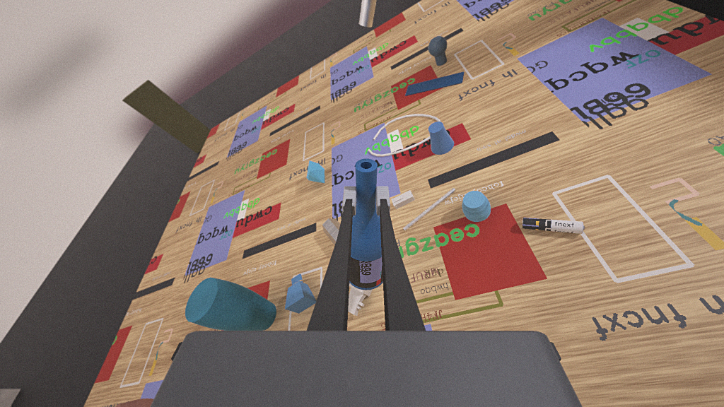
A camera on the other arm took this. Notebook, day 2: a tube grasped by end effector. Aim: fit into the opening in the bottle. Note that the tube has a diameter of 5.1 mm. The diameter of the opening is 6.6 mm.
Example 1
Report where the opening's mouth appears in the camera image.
[366, 165]
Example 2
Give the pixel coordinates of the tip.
[365, 24]
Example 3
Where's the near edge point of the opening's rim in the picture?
[366, 168]
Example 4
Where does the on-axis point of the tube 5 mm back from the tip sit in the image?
[367, 9]
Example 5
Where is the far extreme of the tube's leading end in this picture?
[365, 23]
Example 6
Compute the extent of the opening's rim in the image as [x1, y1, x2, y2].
[360, 161, 371, 168]
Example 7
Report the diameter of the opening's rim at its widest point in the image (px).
11 px
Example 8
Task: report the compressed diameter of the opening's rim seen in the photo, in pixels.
7 px
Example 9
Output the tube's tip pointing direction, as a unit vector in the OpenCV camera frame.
[-0.18, 0.67, 0.72]
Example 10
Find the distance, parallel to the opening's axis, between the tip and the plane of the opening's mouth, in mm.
68 mm
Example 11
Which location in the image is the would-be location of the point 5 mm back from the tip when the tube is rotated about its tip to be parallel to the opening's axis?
[365, 8]
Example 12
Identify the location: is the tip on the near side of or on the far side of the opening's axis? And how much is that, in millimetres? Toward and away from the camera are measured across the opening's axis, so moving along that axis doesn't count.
near side, 1 mm
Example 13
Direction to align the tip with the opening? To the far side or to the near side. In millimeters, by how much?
far side, 1 mm
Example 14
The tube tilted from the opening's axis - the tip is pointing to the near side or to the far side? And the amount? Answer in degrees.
Hard to tell from this view: probably between 16 degrees to the near side and 17 degrees to the far side. A closer look or another angle would help.
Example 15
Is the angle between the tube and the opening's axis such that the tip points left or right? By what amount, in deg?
left, 10 degrees
